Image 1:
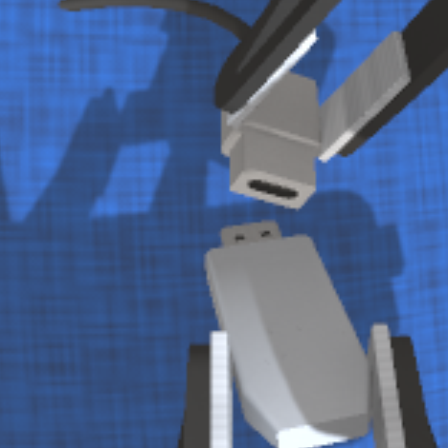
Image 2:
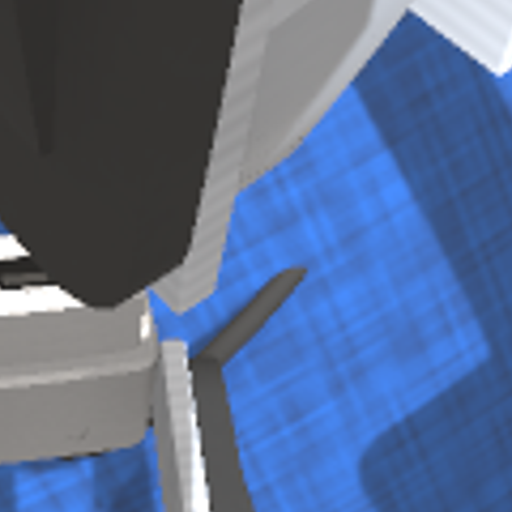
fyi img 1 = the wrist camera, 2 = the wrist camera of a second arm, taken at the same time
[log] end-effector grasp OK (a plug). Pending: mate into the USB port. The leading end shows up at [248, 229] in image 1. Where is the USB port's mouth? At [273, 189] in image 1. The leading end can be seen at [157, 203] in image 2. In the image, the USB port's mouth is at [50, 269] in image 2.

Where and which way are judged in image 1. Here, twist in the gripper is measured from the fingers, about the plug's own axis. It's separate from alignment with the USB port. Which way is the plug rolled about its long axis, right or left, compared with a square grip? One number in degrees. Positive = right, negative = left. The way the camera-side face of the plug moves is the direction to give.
-2
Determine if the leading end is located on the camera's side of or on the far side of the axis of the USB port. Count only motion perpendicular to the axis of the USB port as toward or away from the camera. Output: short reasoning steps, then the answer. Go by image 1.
Image 1: leading end at [248, 229], USB port at [273, 189]
Image 2: leading end at [157, 203], USB port at [50, 269]
Let g be the gap along the axis, d the offset away from image 1's camera, and s the offset to the right in image 1
s ≈ -3.8 mm
In image 1 it looks 5.8 mm out along the axis: 0.79 g + 0.61 d + 0.01 s = 5.8
In image 2 it looks 6.4 mm across the axis (right is positive): -0.59 d - 0.8 s = 6.4
Solving: g = 11.8 mm, d = -5.7 mm
Final answer: Camera's side
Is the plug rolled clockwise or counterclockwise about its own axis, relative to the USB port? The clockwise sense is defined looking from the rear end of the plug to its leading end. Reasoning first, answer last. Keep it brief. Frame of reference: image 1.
Across its leading end, its midline runs from [220, 233] to [276, 225]
Matched to the USB port, that would run from [222, 222] to [274, 235]
So it's rolled about 27° counterclockwise
Final answer: Counterclockwise
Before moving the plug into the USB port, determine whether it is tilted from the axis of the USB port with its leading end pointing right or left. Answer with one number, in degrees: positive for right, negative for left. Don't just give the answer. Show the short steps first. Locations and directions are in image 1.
Leading end at [248, 229]
30 mm back along its center line: [300, 372]
If it were straight, that would be at [252, 419]
The difference has a component of 49.1 px right
At about 8.65 px/mm, that's 49.1 / 8.65 = 5.7 mm
Its rear end leans asin(5.7 / 30) = 11° that way, so its leading end points left
Final answer: -11
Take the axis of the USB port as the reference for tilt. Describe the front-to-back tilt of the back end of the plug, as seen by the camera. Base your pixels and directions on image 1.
Leaning toward the camera
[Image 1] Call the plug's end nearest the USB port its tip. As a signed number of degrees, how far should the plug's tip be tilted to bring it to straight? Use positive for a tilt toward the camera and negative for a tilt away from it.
+19°
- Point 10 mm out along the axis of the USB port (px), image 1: [275, 240]
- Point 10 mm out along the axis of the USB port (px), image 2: [52, 189]
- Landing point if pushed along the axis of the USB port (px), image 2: [145, 298]
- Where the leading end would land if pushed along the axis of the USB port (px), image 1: [247, 167]
